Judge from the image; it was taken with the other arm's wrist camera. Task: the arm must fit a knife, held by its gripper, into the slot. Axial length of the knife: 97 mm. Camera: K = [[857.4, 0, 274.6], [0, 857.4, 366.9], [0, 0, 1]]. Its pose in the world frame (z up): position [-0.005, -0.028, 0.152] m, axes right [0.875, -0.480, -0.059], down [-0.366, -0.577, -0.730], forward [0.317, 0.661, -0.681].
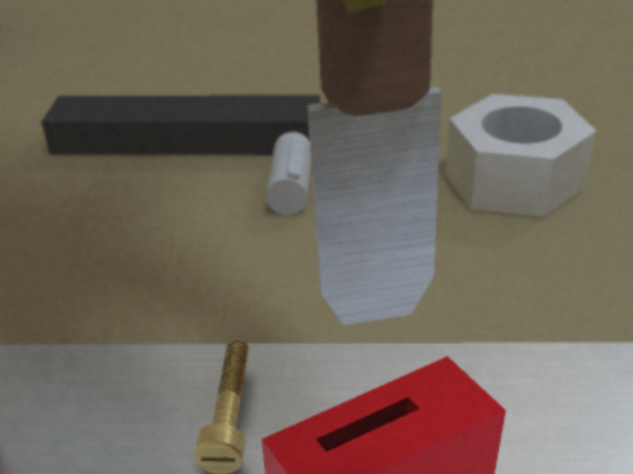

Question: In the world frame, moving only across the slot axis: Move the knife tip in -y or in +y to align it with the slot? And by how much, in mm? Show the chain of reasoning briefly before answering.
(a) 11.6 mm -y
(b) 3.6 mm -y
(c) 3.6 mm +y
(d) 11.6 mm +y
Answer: Move right ≈ -1.1 mm, along [0.82, -0.57, 0.00]
Move away from the camera ≈ -5.1 mm, along [0.57, 0.82, 0.00]
y: -1.1 × -0.57 + -5.1 × 0.82 = -3.6 mm
Answer: b
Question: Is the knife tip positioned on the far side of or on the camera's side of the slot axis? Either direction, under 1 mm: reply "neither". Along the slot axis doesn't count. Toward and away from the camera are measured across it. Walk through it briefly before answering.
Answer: Leading end at (376, 317), slot at (368, 423)
Gap along the axis ≈ 22.5 mm
Pushed straight in, it lands at (374, 405)
Its miss has a component of 18.8 px away from the camera
Scale that way ≈ 3.68 px/mm
Offset = 18.8 / 3.68 = 5.1 mm
Answer: far side
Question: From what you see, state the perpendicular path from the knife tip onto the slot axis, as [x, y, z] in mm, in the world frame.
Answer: [-3.8, -3.6, 0.0]
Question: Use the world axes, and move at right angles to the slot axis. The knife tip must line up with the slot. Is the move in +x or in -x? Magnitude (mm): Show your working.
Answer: Move right ≈ -1.1 mm, along [0.82, -0.57, 0.00]
Move away from the camera ≈ -5.1 mm, along [0.57, 0.82, 0.00]
x: -1.1 × 0.82 + -5.1 × 0.57 = -3.8 mm
Answer: -x, 3.8 mm
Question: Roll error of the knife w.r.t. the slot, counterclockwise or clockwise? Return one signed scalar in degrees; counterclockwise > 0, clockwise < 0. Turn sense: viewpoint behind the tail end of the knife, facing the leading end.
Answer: -20
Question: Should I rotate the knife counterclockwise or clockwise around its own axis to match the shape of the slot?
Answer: counterclockwise
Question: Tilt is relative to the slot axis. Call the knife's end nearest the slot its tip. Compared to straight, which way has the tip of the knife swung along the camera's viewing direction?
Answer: Toward the camera
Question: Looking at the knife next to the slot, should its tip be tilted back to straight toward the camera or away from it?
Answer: Its tip should be tilted back away from the camera.
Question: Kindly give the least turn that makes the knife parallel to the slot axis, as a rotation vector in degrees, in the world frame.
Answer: [3, 0, 0]
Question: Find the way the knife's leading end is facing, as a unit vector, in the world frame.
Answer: [0.00, -0.05, -1.00]
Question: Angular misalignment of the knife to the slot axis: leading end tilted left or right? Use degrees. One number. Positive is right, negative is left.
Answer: 2
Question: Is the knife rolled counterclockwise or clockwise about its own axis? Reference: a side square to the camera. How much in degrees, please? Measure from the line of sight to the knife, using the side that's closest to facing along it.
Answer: counterclockwise, 13 deg
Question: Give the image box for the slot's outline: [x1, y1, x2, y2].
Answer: [315, 396, 419, 452]
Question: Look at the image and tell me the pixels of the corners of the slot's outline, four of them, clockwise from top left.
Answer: (315, 439), (408, 396), (419, 408), (326, 452)
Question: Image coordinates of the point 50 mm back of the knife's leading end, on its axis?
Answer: (373, 40)
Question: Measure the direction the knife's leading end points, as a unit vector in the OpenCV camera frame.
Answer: [0.08, 0.76, 0.65]
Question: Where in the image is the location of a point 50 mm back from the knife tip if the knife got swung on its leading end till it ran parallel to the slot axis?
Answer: (384, 45)
